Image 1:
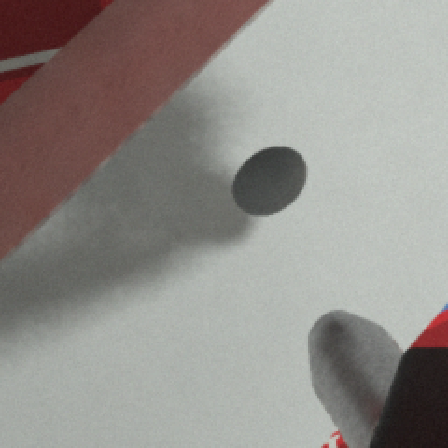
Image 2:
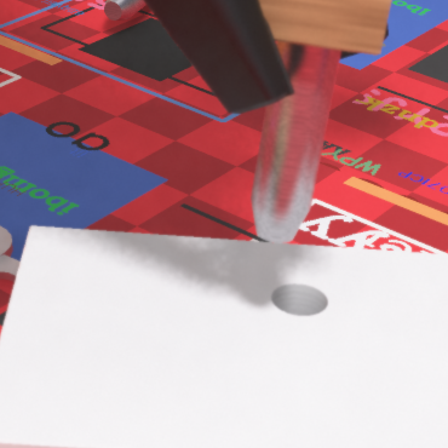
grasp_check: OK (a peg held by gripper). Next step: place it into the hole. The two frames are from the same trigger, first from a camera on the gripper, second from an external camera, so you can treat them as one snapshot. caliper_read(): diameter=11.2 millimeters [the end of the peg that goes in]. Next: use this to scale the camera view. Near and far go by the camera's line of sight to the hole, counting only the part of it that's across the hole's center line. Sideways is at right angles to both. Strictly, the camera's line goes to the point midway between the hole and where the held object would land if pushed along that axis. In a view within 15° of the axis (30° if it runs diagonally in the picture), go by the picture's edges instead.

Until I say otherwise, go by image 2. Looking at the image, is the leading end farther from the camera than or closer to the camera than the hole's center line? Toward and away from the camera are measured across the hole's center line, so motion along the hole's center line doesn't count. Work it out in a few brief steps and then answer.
Image 2: leading end at [274, 234], hole at [299, 299]
Image 1: leading end at [332, 334], hole at [270, 181]
Let g be the gap along the axis, d the offset away from image 2's camera, and s the offset to the right in image 2
s ≈ -6.3 mm
In image 2 it looks 11.4 mm out along the axis: 0.83 g + 0.56 d + 0.01 s = 11.4
In image 1 it looks 21.5 mm out along the axis: 0.59 g - 0.8 d - 0.11 s = 21.5
Solving: g = 20.9 mm, d = -10.6 mm
Final answer: closer
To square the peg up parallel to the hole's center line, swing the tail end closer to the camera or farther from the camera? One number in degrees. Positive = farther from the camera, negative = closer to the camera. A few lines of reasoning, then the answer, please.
Leading end at [274, 234]
30 mm back along its center line: [302, 81]
If it were straight, that would be at [291, 86]
The difference has a component of 7.7 px farther from the camera
At about 2.44 px/mm, that's 7.7 / 2.44 = 3.2 mm
Its tail end leans asin(3.2 / 30) = 6° that way, so its leading end points closer to the camera
Final answer: -6
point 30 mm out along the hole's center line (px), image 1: [355, 302]
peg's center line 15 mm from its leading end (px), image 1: [381, 402]
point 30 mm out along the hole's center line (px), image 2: [316, 168]
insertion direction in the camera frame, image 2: [-0.07, 0.81, 0.58]
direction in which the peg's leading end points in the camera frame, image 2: [-0.14, 0.86, 0.49]
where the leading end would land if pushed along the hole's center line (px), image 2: [264, 325]
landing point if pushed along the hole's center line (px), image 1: [278, 248]
